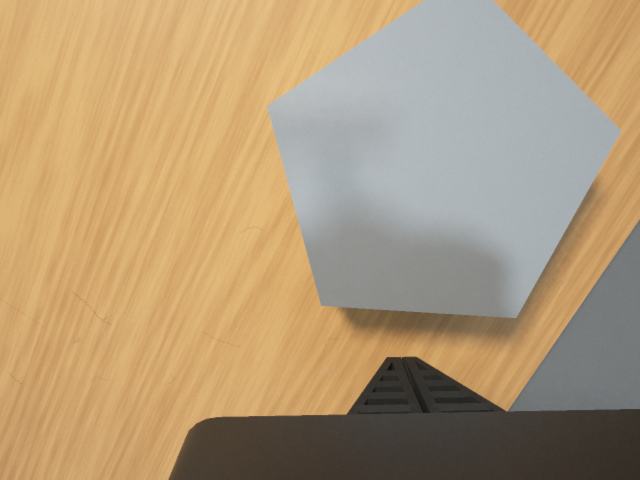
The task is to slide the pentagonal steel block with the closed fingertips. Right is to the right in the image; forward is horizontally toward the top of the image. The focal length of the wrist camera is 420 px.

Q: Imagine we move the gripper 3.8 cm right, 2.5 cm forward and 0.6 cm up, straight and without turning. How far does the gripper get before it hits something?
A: About 3.0 cm

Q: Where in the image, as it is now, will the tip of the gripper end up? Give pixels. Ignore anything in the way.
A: (553, 302)

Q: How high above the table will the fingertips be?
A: 1.7 cm
